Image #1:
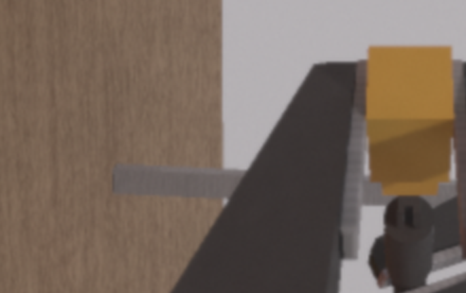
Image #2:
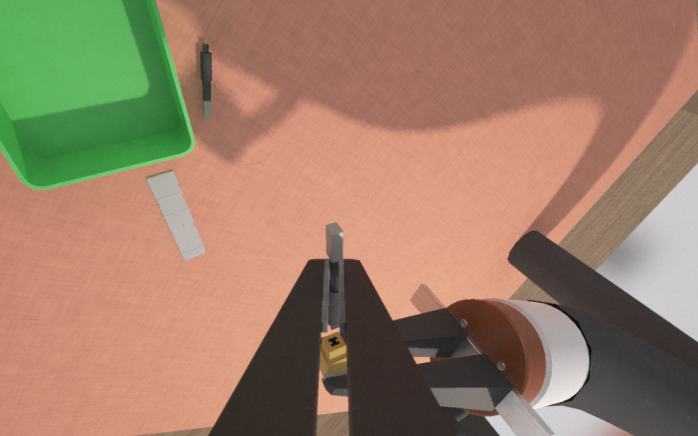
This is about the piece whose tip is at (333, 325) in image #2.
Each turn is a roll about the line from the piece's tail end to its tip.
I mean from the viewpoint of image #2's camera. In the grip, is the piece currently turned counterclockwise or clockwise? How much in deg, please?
Counterclockwise, 25 deg
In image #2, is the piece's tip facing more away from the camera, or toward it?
Away
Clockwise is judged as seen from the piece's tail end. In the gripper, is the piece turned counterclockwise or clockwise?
Counterclockwise
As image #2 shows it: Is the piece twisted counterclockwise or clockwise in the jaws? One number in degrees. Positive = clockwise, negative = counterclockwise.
-25
